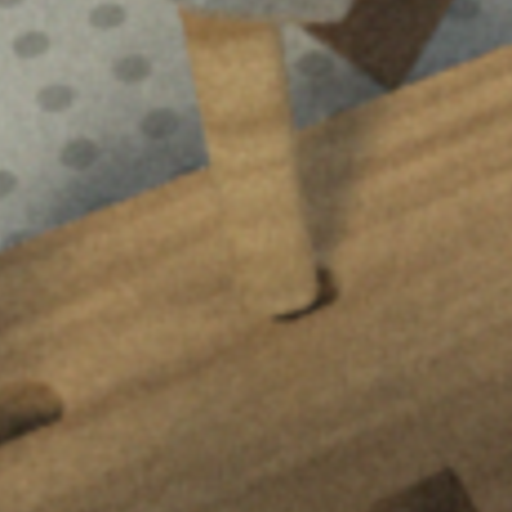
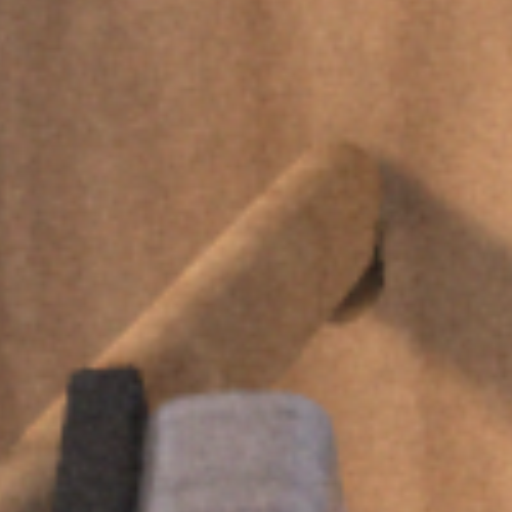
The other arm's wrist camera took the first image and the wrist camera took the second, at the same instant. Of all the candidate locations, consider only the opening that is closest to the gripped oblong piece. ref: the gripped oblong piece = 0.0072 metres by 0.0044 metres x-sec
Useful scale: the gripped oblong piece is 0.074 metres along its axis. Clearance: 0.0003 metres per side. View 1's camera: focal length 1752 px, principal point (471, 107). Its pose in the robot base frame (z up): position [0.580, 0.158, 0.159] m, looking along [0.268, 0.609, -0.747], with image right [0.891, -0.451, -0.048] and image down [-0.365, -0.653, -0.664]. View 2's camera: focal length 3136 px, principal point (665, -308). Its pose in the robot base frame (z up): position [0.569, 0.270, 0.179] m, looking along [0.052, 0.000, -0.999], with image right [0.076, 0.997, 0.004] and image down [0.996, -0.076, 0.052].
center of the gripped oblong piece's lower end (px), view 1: (279, 294)
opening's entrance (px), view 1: (300, 293)
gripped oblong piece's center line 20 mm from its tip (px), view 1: (256, 169)
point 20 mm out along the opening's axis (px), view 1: (271, 152)
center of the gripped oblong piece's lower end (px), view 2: (334, 211)
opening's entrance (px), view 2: (331, 248)
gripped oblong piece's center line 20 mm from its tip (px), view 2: (242, 318)
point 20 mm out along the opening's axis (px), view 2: (283, 355)
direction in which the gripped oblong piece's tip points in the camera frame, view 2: [0.09, -0.06, 0.99]
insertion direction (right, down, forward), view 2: [0.00, -0.05, 1.00]
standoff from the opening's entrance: 1 mm
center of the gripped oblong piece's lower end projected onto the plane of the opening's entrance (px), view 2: (336, 208)
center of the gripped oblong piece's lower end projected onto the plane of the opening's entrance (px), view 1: (279, 298)
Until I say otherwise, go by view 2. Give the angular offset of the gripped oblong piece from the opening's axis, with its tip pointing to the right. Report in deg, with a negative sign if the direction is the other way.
5.5
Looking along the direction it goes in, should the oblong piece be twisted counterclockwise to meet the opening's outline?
Yes.
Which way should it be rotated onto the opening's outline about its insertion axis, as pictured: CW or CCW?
CCW
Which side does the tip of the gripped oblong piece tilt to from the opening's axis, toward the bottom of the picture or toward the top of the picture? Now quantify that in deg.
0.5 degrees up
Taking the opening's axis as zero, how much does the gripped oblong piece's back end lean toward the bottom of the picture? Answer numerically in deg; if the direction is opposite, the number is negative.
0.5
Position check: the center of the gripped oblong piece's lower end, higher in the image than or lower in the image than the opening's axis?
higher
